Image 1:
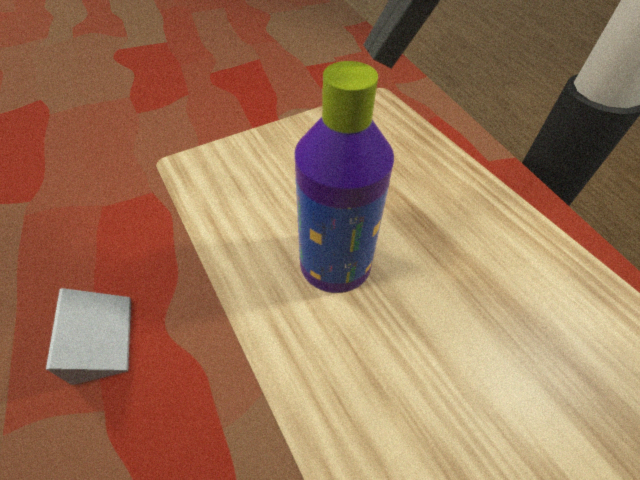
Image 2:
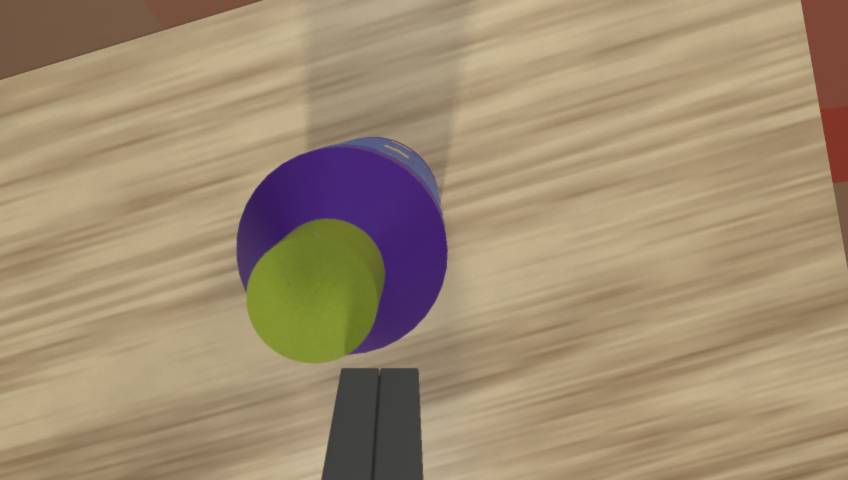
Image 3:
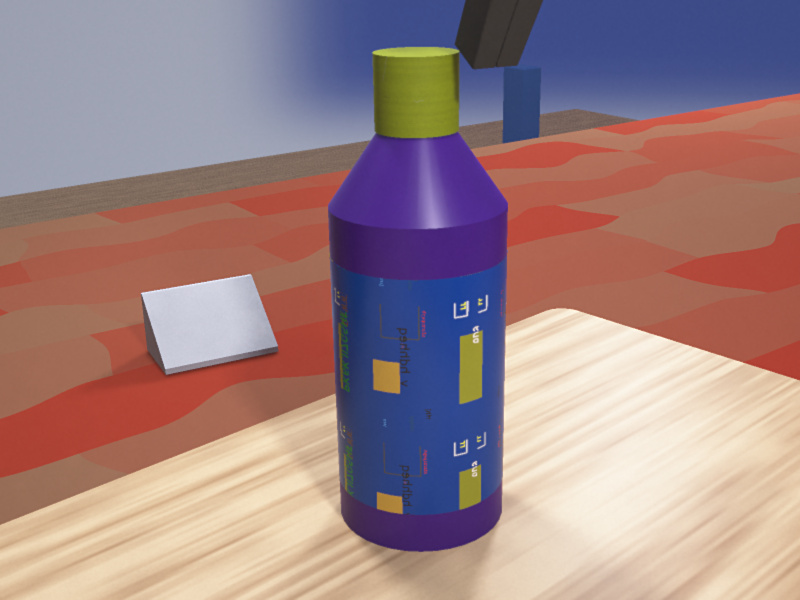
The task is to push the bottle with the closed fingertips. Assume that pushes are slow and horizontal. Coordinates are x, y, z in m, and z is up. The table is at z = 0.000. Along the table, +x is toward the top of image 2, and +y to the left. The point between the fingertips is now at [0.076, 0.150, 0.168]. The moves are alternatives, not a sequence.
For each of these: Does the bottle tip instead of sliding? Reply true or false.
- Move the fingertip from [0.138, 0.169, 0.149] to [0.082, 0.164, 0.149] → true
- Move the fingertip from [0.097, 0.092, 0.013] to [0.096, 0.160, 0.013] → false
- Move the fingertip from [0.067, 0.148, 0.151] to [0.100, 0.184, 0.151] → true
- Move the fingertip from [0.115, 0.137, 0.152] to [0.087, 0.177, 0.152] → true
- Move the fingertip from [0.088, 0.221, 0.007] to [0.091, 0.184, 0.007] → false
